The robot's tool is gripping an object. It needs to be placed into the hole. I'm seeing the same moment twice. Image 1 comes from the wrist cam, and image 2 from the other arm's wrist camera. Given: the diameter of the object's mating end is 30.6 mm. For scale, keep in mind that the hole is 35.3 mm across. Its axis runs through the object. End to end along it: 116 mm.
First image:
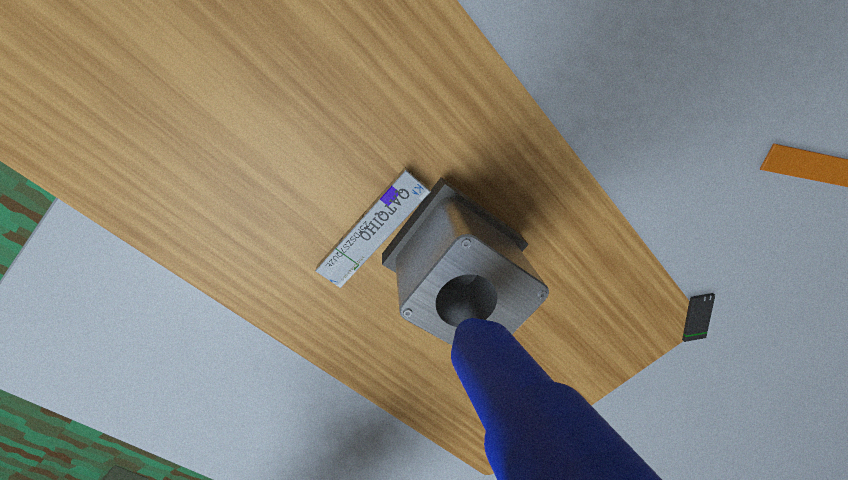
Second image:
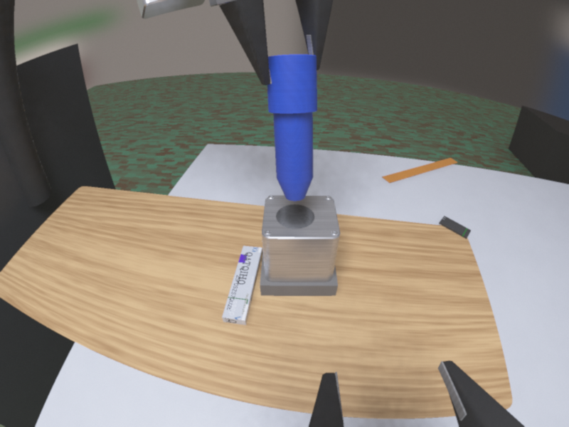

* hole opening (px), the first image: x=466, y=301
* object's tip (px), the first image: x=470, y=333
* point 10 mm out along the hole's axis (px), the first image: x=470, y=312
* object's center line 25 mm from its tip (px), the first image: x=487, y=358
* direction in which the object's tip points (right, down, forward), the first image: [-0.20, -0.23, 0.95]
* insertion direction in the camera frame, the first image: [-0.11, -0.42, 0.90]
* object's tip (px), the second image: x=295, y=196
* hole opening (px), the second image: x=295, y=216
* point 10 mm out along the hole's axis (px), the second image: x=295, y=207
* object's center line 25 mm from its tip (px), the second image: x=294, y=168
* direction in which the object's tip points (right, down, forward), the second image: [0.04, 0.90, 0.43]
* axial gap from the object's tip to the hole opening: 24 mm
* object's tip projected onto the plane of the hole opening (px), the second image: x=294, y=218
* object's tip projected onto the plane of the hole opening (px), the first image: x=461, y=306
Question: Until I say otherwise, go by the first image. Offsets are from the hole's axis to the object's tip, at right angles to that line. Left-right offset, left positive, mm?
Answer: 4 mm
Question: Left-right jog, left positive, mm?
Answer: -4 mm
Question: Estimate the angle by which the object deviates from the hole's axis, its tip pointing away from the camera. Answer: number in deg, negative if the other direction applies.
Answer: +9
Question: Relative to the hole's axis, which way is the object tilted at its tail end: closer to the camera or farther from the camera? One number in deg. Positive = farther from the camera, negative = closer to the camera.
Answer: -9
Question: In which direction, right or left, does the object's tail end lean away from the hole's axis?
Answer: right
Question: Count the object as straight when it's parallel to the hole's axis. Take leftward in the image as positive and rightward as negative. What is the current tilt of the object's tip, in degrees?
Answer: 9°
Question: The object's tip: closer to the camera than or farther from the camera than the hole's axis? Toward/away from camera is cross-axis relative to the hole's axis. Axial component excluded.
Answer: farther
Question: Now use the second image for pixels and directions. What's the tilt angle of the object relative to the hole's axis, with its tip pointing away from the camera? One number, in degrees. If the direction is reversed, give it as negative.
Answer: -12
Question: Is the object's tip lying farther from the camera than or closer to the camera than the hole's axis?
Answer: closer
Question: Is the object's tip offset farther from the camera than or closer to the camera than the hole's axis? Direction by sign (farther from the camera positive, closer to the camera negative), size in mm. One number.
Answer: -4
